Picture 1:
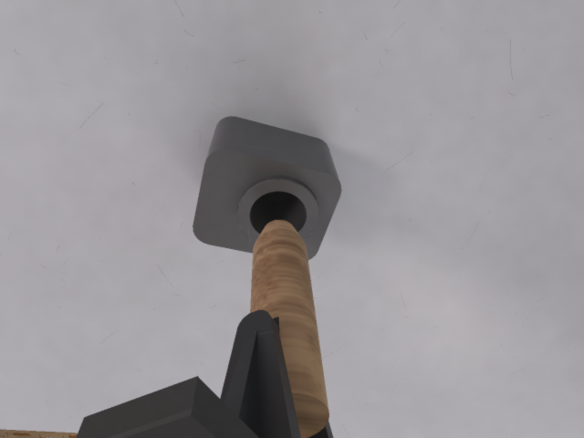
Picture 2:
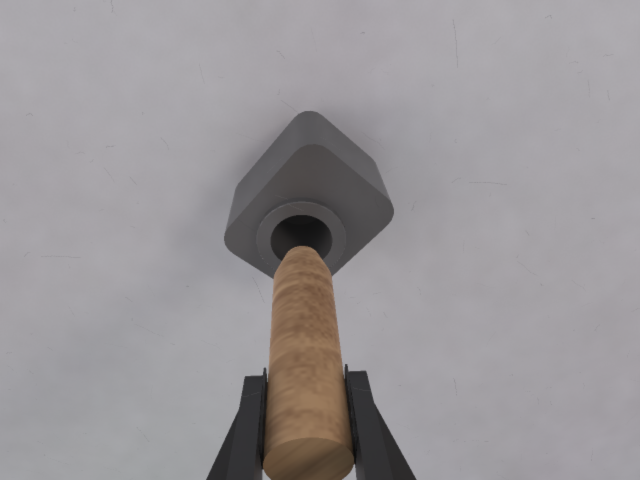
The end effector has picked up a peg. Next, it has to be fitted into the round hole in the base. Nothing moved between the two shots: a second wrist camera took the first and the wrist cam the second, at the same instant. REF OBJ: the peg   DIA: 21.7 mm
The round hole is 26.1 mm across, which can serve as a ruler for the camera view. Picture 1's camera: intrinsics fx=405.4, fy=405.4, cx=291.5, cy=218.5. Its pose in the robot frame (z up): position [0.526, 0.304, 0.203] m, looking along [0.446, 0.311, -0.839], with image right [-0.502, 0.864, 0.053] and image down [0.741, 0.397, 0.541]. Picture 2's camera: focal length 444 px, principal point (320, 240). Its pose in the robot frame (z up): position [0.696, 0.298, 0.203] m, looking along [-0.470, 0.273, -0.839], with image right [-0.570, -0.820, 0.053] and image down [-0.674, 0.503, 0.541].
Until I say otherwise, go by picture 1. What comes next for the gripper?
It's lined up and straight, so push it straight in.
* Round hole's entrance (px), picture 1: (278, 216)
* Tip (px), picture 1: (279, 233)
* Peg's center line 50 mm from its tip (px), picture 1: (283, 320)
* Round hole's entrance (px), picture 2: (301, 241)
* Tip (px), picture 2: (302, 260)
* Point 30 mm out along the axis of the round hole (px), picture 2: (303, 286)
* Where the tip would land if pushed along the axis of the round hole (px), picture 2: (301, 241)
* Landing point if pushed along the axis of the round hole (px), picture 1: (278, 216)
